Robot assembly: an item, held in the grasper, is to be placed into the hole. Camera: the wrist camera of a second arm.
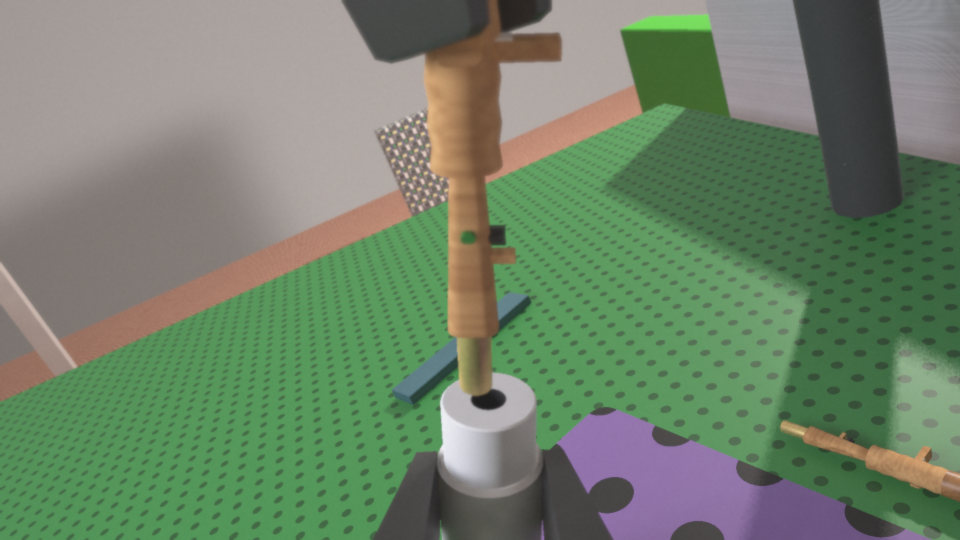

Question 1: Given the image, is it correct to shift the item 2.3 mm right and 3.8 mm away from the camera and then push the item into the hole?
No. Swing the item's tail end 3 degrees away from the camera, pivoting on its leading end. Then make that move, and push it straight in.
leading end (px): (476, 385)
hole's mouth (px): (488, 399)
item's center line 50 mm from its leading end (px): (464, 125)
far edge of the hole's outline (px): (488, 388)
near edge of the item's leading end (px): (476, 396)
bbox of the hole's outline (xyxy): [470, 388, 506, 410]
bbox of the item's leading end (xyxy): [459, 375, 492, 395]
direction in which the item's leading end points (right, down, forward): [0.03, 0.87, 0.48]
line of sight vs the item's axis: 51 degrees
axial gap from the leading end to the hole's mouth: 6.1 mm
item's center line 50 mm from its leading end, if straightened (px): (467, 120)
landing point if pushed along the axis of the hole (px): (477, 411)
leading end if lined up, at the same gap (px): (487, 373)
